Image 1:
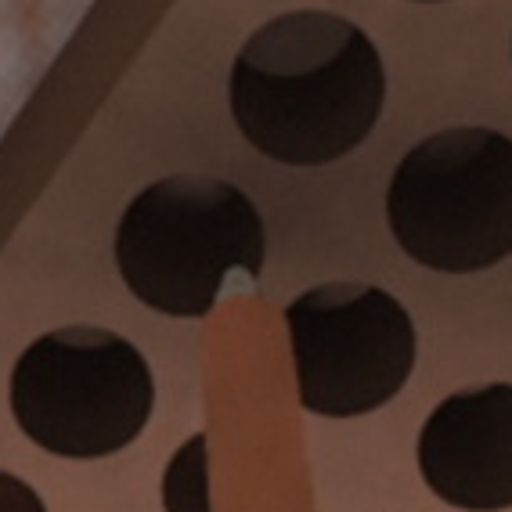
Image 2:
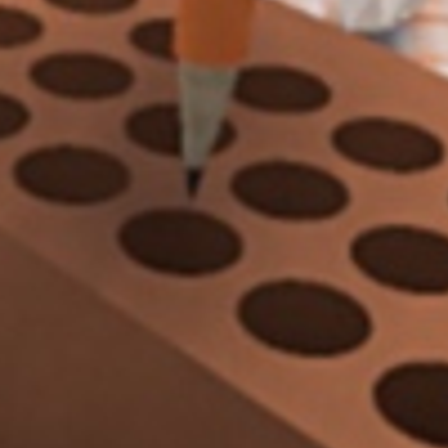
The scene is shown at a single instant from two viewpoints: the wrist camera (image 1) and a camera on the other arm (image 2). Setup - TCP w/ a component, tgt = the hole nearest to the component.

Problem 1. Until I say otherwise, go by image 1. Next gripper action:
Shift the component 4 mm to the left. Then slide it straight in.
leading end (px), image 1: (235, 261)
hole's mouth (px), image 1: (190, 246)
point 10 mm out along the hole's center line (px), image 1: (192, 284)
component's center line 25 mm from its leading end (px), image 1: (246, 363)
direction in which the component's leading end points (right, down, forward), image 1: [-0.02, -0.55, 0.83]
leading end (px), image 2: (191, 197)
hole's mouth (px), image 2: (180, 241)
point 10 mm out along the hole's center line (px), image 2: (190, 167)
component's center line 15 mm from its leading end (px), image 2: (206, 83)
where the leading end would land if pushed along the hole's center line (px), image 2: (187, 222)
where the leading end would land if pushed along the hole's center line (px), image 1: (234, 248)
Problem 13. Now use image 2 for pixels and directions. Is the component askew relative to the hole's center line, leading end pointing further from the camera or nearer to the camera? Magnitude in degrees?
0.0°
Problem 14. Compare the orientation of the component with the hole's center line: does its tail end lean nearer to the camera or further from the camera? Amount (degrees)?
0.0°
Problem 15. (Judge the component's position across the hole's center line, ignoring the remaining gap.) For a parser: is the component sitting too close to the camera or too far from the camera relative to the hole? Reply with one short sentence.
It is too far from the camera.
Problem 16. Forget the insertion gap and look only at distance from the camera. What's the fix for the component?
Move it toward the camera.
